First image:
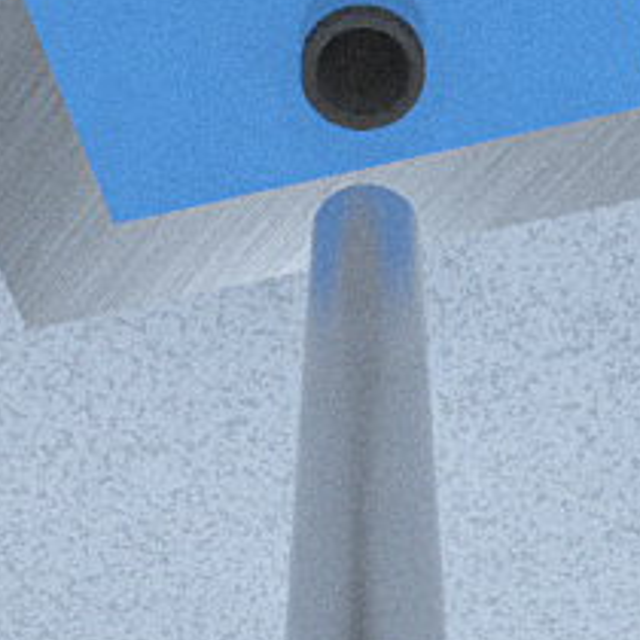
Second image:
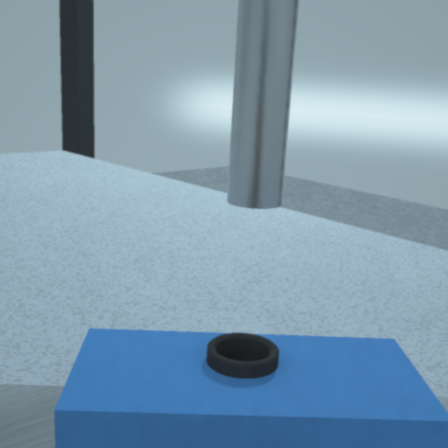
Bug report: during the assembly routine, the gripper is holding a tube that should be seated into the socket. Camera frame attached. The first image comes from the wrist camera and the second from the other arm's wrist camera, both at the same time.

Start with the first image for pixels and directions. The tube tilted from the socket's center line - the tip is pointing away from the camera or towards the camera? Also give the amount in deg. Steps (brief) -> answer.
If it were straight, the tube would be seen about 30° from end-on
It's seen about 30° from end-on
Its tail end leans 30 - 30 = 0°
Answer: 0°
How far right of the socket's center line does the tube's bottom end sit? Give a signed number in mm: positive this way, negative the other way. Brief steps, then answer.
Tip at (365, 232), socket at (362, 74)
Gap along the axis ≈ 38.1 mm
Pushed straight in, it lands at (365, 108)
Its miss has a component of 3.3 px right
Scale that way ≈ 6.53 px/mm
Offset = 3.3 / 6.53 = 0.5 mm
Answer: +0.5
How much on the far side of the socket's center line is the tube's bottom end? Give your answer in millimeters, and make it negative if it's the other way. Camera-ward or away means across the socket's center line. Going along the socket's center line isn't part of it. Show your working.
The first image: tip at (365, 232), socket at (362, 74)
The second image: tip at (254, 202), socket at (243, 347)
Let g be the gap along the axis, d the offset away from the first image's camera, and s the offset to the right in the first image
s ≈ 0.5 mm
In the first image it looks 20.3 mm out along the axis: 0.4 g + 0.92 d = 20.3
In the second image it looks 36.7 mm out along the axis: 0.9 g + 0.43 d + 0.06 s = 36.7
Solving: g = 38.1 mm, d = 5.5 mm
Answer: +5.5
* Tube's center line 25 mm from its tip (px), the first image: (365, 340)
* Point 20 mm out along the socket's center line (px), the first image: (362, 132)
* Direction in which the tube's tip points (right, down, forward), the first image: [0.00, -0.54, 0.84]
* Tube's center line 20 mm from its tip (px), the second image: (260, 123)
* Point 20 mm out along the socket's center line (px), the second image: (248, 276)
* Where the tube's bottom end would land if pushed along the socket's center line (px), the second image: (244, 338)
